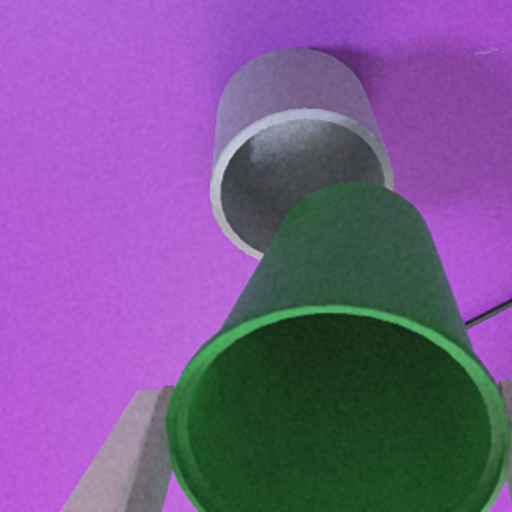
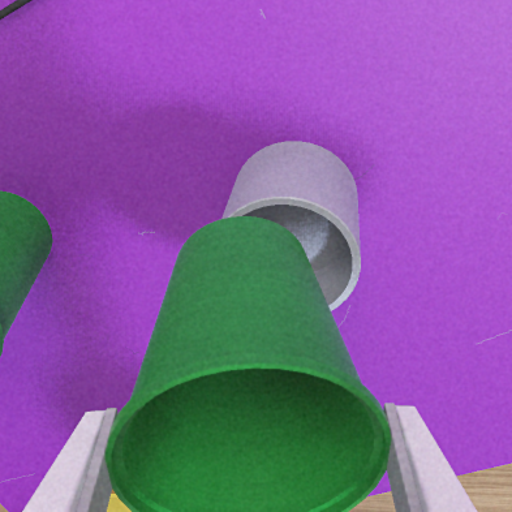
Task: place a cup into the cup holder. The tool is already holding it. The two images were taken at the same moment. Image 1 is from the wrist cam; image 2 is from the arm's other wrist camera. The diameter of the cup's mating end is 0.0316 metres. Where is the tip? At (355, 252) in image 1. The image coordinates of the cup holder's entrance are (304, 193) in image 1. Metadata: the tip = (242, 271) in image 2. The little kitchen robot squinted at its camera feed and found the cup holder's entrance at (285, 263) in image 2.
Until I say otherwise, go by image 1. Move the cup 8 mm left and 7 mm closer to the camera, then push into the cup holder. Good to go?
No. Swing the cup's rear end 9.7° right and 5.5° farther from the camera, pivoting on its tip. Then make that move, and push it straight in.
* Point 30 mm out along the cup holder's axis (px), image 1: (315, 282)
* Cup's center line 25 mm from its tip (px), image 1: (348, 332)
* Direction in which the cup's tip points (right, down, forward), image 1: [0.04, -0.36, 0.93]
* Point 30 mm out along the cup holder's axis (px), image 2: (273, 341)
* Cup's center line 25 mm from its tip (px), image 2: (245, 349)
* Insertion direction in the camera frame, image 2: [0.11, -0.45, 0.89]
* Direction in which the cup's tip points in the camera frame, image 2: [-0.07, -0.51, 0.86]
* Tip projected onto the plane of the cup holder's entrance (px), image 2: (250, 240)
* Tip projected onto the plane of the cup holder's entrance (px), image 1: (347, 214)
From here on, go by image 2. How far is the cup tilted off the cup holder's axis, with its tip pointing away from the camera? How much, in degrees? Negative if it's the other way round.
-2.4
